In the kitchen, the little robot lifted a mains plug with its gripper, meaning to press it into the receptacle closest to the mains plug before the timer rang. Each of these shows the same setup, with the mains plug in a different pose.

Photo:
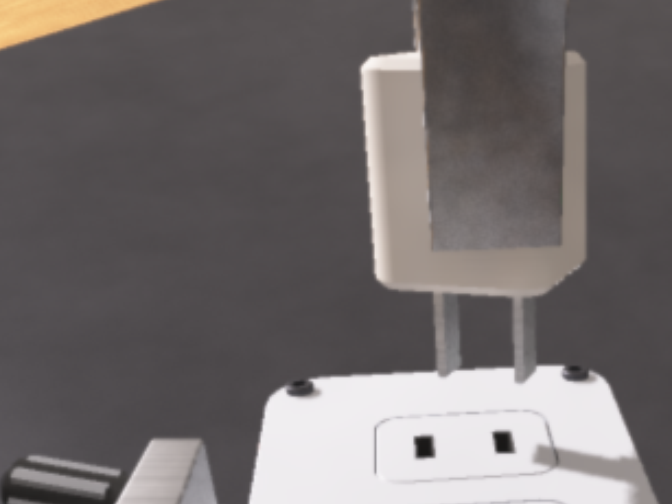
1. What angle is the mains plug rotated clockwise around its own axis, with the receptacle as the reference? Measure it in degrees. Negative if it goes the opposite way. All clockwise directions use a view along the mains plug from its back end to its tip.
24
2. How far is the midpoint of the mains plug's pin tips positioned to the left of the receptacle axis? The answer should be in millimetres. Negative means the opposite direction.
-4.0
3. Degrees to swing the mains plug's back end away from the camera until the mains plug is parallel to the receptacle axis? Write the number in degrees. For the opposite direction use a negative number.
-7
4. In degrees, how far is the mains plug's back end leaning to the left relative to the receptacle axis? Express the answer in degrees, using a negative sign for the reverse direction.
0
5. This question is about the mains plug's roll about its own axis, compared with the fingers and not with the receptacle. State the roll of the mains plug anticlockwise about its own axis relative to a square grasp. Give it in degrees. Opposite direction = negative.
-23
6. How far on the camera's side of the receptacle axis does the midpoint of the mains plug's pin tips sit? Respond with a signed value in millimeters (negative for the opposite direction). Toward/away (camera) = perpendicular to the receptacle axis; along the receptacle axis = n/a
-2.1
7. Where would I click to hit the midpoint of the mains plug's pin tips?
(487, 376)
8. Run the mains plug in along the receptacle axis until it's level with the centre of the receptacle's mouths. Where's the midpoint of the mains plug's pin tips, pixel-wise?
(489, 437)

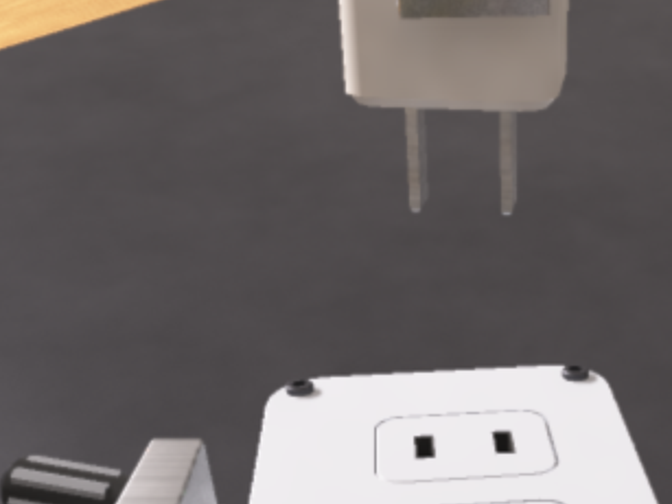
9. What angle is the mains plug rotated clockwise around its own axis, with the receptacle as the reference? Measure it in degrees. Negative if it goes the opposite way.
12
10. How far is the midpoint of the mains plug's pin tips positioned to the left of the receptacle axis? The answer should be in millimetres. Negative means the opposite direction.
-1.4
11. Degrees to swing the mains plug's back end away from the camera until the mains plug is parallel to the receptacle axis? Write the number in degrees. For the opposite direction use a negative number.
0
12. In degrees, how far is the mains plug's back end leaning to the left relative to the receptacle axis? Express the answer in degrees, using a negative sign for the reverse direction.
-1
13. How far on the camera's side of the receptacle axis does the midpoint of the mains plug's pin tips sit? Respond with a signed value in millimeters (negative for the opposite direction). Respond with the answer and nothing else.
2.9
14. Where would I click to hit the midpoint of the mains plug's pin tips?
(463, 207)
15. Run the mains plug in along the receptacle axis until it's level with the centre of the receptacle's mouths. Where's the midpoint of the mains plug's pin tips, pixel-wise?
(473, 452)

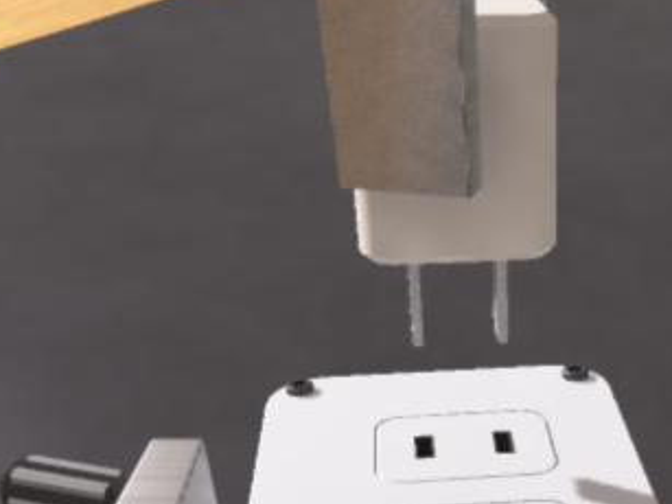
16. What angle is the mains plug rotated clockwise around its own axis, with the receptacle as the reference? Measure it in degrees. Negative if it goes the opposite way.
0
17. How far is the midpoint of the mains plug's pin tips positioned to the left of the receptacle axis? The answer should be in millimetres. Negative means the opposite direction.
0.0
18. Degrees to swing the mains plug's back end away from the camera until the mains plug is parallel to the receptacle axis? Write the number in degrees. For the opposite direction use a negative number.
0
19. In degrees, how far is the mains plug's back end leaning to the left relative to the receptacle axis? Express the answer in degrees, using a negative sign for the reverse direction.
0
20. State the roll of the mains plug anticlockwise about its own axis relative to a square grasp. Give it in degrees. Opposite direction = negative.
22
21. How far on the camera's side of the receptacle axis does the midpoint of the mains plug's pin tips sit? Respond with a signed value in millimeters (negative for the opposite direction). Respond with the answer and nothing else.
0.2
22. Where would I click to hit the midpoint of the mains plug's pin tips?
(459, 337)
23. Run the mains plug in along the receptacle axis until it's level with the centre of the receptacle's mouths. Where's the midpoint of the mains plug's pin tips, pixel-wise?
(464, 444)

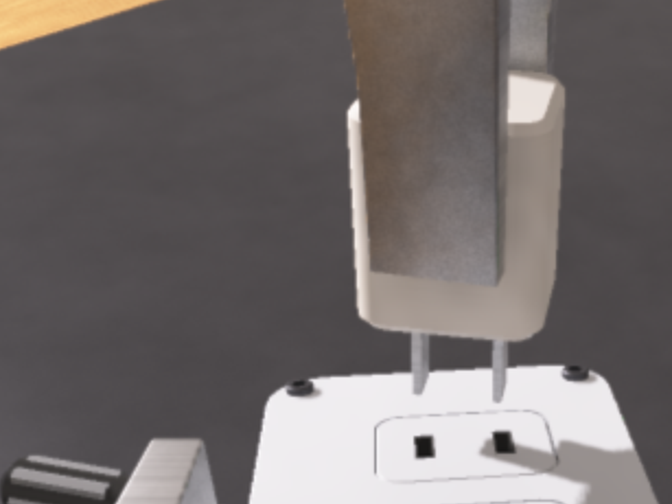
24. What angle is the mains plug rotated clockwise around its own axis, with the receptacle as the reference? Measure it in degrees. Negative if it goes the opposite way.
13
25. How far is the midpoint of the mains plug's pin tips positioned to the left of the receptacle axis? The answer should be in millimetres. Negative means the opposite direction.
0.3
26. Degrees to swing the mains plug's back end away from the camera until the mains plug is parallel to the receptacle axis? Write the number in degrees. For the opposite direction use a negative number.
5
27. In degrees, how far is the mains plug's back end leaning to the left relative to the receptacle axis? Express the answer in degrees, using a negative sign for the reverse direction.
-2
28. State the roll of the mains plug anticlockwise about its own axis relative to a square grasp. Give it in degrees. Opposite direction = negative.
4
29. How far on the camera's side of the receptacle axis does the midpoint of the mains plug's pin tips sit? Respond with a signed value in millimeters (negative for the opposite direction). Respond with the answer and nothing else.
-4.4
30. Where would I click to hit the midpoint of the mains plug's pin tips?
(460, 390)
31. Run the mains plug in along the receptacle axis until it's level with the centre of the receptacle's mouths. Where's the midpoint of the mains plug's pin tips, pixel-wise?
(462, 432)

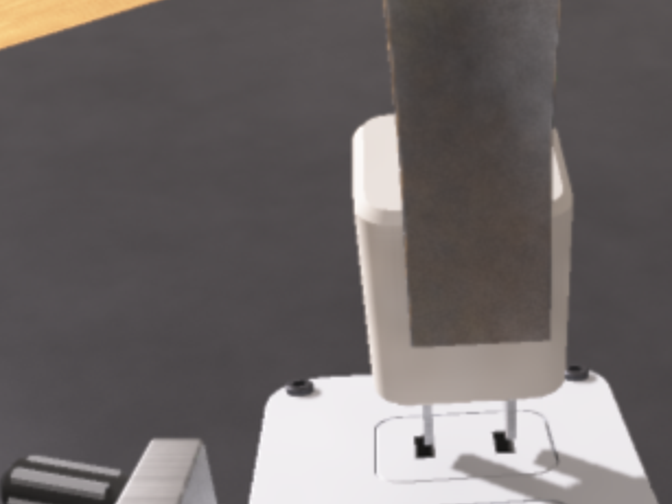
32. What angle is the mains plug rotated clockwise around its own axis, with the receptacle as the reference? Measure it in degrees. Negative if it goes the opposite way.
0
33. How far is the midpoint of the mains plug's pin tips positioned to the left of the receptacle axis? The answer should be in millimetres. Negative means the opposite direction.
-0.9
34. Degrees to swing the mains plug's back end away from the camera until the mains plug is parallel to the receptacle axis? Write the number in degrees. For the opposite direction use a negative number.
15
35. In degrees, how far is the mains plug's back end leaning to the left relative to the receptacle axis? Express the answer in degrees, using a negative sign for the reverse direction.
0
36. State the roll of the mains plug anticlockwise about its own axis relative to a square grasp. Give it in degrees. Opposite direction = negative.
-1
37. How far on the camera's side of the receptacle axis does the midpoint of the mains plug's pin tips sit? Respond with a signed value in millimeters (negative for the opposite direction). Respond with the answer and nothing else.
2.1
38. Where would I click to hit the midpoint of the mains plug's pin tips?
(469, 429)
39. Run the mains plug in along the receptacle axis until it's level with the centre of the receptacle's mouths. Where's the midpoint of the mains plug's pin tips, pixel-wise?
(470, 450)

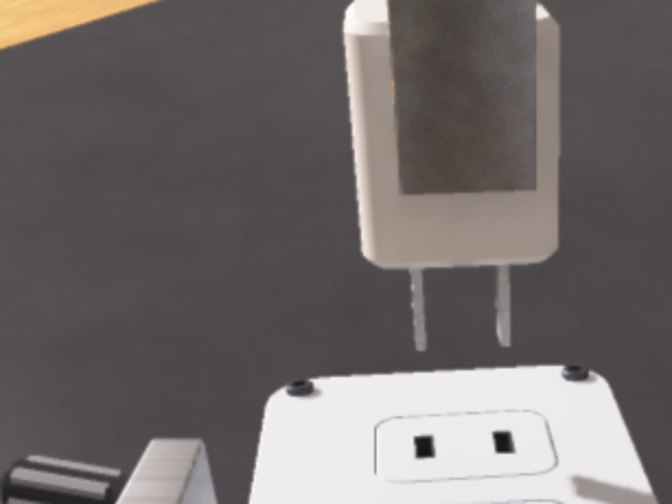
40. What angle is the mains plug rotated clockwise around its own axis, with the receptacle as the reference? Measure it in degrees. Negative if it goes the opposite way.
0
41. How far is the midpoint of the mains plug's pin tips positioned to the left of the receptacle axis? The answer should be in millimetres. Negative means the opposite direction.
-0.4
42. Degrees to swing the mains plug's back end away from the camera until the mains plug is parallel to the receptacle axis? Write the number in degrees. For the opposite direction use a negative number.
0
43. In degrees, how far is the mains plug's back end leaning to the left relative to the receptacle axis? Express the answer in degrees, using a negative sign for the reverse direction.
0
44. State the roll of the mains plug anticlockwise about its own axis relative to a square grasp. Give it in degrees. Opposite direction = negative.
0
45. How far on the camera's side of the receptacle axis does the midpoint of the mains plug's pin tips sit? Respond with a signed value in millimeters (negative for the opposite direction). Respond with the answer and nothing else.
0.0
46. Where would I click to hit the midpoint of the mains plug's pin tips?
(462, 341)
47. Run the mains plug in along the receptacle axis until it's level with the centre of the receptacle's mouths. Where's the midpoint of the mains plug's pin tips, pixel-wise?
(466, 444)

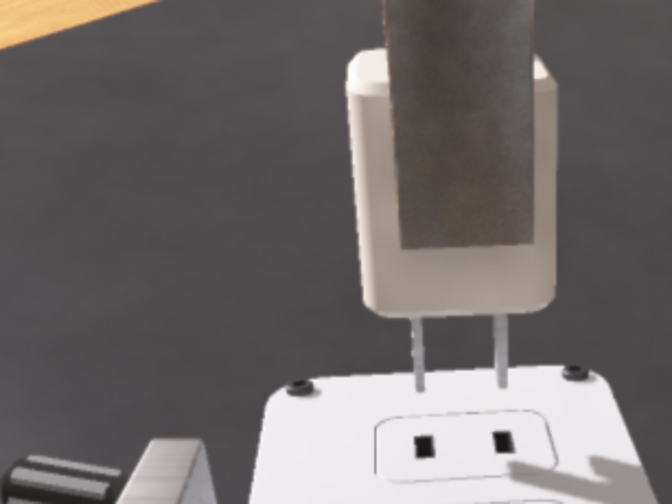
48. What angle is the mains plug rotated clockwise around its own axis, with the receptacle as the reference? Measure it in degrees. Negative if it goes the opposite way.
0
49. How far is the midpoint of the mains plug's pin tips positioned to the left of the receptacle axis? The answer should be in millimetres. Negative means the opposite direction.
0.1
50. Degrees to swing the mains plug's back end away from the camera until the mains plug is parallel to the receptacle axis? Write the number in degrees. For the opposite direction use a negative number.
0
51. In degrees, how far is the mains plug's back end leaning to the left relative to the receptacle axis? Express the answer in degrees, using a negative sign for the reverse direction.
0
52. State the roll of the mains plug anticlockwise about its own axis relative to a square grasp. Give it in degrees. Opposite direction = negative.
0
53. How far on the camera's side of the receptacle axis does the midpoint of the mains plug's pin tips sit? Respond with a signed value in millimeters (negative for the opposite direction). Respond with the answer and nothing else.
0.1
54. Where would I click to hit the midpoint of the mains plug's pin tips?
(460, 383)
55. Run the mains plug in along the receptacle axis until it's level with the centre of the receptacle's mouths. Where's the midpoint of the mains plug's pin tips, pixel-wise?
(463, 444)

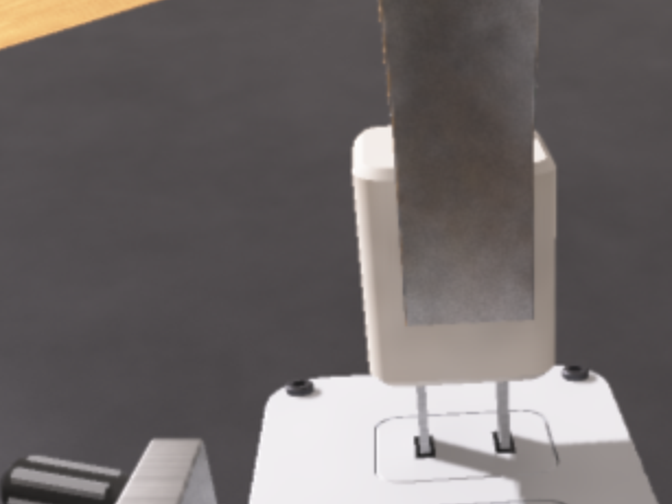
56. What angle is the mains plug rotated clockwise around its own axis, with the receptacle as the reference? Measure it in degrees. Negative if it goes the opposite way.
0
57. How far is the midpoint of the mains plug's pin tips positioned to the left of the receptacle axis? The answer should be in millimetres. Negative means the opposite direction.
0.0
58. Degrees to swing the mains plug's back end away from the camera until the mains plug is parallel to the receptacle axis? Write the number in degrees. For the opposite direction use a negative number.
0
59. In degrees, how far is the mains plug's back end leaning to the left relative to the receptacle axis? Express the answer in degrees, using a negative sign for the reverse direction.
0
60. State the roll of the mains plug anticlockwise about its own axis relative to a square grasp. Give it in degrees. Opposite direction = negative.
0
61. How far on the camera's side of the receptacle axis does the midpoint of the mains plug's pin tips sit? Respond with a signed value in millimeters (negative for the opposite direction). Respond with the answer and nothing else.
0.0
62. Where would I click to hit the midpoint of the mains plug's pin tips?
(464, 443)
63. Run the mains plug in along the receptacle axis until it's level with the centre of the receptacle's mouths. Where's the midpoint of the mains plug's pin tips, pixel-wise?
(464, 444)
